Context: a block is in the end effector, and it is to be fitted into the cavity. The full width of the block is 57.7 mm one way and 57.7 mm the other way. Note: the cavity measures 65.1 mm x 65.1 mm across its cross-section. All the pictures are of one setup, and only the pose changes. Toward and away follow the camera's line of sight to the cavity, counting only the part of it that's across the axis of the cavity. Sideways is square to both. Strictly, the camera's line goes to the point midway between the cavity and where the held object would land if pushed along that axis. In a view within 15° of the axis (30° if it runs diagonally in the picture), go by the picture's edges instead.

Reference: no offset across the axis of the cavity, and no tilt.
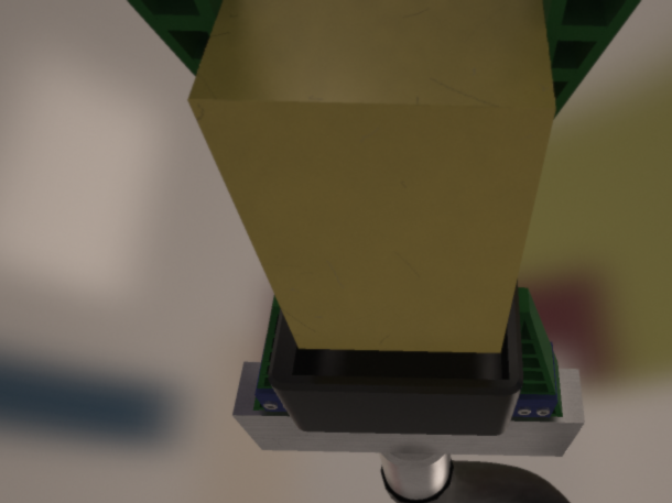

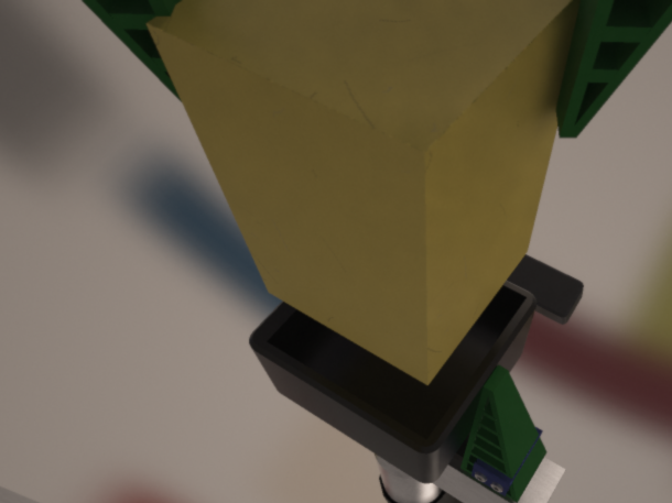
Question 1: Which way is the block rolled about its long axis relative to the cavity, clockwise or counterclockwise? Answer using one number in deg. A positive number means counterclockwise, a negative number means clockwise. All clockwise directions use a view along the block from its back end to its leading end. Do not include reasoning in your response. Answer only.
0
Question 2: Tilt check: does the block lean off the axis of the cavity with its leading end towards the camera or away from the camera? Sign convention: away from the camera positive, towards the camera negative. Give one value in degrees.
0
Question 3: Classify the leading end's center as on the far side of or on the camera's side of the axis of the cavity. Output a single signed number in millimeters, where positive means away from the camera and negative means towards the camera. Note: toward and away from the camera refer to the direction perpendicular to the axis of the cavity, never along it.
2
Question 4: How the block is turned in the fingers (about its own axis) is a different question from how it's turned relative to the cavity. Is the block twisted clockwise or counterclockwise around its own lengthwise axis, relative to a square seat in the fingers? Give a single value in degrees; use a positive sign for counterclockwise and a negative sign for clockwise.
-32

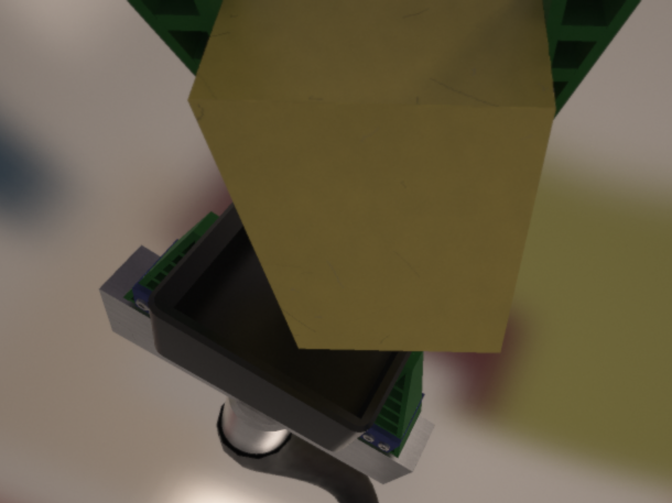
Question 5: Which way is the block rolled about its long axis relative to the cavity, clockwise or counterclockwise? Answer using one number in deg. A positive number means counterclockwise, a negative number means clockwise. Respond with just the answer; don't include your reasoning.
22
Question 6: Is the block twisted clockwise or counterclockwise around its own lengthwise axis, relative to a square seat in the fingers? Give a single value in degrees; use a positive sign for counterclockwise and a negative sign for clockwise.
0

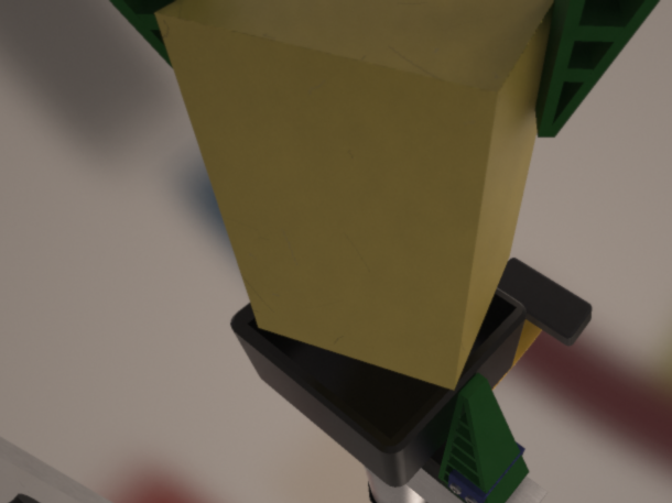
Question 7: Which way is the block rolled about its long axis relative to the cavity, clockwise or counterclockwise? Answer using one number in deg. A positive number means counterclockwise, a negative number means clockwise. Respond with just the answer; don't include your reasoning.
20
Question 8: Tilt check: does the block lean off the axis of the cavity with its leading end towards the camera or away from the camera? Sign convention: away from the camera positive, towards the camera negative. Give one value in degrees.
-7
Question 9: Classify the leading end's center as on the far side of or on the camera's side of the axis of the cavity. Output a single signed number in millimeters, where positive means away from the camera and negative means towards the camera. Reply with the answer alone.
-6
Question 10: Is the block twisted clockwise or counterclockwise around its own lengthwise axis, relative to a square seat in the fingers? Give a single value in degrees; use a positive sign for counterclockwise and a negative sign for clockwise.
-18

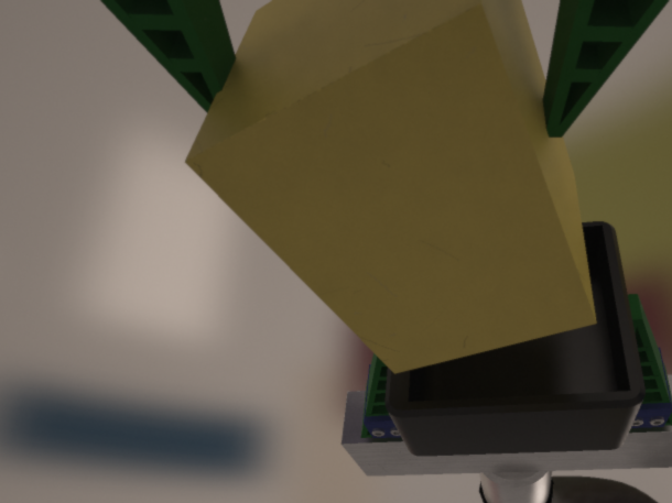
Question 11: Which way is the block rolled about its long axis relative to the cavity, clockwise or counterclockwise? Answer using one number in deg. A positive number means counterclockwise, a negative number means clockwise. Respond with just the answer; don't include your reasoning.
0
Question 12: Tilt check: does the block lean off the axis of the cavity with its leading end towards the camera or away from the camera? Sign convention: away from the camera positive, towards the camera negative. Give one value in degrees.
-4
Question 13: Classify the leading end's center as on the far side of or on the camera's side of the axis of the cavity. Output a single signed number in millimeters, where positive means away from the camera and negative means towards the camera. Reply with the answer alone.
0
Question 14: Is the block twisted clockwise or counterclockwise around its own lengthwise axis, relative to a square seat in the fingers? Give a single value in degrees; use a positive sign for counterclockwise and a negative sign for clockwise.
-1

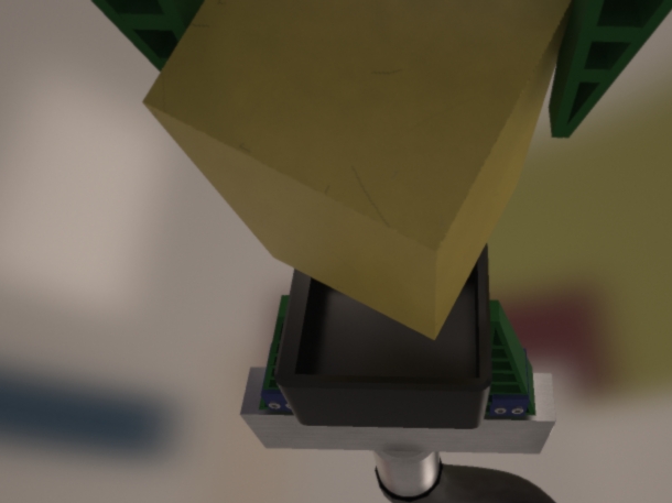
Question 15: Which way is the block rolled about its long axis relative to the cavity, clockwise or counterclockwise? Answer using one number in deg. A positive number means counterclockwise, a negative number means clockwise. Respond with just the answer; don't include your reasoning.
-26
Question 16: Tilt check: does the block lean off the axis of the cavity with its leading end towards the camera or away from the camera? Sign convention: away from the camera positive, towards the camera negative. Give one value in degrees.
22
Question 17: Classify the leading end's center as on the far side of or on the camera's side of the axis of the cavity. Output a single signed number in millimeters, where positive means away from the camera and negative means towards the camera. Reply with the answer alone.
4
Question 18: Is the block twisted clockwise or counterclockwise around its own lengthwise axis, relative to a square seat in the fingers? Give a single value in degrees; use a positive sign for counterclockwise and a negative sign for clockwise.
-26

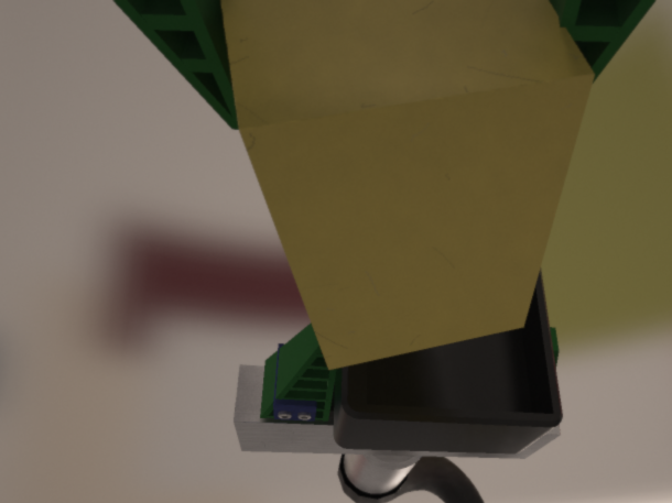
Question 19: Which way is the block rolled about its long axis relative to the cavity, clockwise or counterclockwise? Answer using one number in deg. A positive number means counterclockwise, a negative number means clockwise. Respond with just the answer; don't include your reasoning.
12
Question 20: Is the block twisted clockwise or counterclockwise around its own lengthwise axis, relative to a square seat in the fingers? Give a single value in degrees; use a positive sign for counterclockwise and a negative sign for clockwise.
16

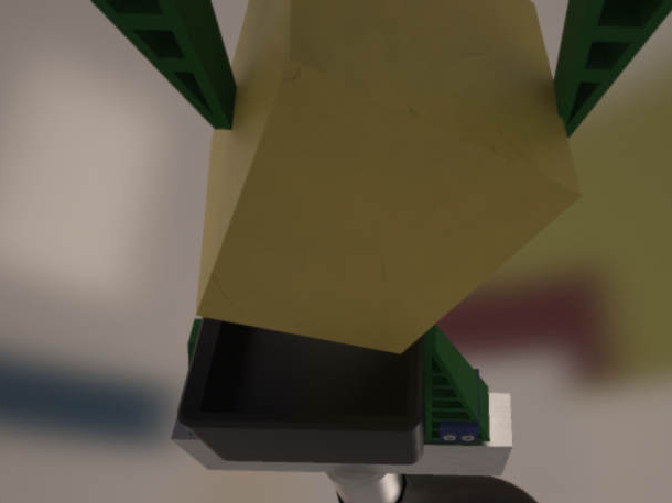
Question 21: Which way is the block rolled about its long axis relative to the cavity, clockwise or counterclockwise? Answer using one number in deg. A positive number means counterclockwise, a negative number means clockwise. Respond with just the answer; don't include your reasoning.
8
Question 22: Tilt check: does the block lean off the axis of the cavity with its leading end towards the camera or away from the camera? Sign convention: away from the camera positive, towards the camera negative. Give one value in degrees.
13
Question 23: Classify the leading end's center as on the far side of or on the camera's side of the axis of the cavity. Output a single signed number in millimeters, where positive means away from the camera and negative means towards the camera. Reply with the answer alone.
6
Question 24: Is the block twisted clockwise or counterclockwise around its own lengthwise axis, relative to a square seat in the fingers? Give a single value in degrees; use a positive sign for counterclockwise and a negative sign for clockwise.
8
